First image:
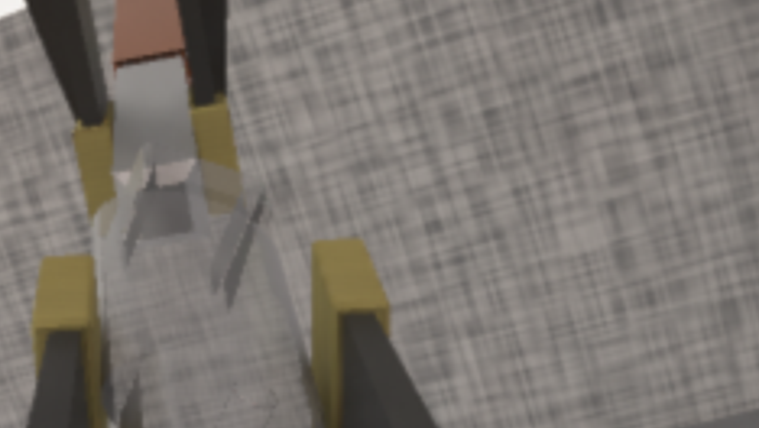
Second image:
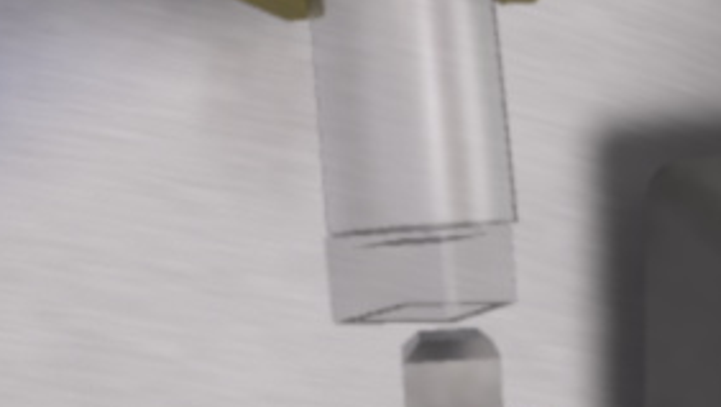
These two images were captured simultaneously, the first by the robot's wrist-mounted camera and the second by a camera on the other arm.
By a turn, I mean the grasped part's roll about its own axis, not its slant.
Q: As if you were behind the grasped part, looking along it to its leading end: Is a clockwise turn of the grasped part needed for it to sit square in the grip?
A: No
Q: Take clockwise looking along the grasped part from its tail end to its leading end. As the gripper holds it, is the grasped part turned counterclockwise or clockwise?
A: Clockwise
